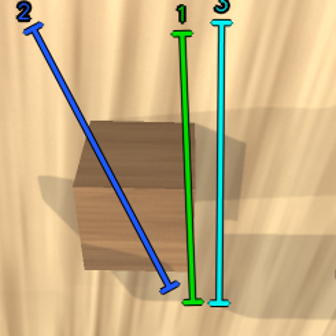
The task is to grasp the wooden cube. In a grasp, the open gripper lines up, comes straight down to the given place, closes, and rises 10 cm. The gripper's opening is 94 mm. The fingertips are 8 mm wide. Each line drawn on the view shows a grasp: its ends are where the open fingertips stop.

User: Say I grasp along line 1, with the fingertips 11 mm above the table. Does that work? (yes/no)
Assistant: yes
